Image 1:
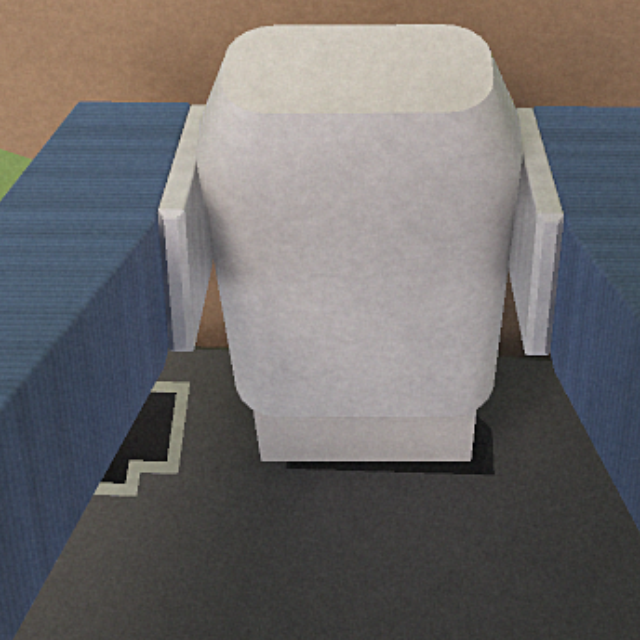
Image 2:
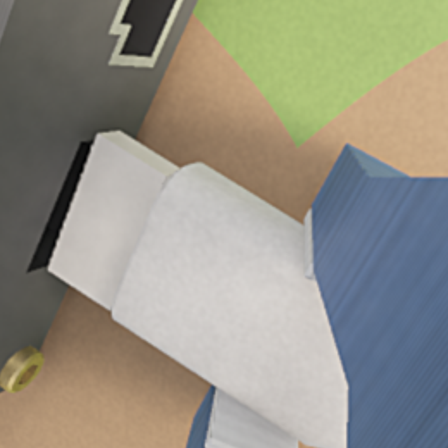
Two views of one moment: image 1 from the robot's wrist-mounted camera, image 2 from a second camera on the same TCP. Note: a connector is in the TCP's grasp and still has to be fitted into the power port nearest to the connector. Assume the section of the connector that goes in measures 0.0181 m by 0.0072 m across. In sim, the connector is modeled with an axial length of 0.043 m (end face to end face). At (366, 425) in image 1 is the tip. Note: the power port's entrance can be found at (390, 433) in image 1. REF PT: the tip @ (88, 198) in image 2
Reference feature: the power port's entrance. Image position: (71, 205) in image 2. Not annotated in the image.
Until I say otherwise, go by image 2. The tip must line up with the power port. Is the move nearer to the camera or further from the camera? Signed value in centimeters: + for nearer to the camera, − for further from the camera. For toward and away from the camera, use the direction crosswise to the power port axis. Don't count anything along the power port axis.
-0.1

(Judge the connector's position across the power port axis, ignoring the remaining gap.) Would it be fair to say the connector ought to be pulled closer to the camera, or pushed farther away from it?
pushed

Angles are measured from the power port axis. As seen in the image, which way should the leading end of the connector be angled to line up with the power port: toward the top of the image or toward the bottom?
top

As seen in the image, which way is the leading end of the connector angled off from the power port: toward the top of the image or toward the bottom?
bottom
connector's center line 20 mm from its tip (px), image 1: (362, 291)
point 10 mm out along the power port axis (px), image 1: (396, 374)
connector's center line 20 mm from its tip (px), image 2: (228, 287)
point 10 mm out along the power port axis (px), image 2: (136, 252)
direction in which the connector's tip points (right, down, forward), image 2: [-0.84, -0.53, 0.11]
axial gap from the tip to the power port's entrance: 0.2 cm
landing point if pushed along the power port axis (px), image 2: (76, 190)
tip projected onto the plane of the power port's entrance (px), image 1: (365, 435)
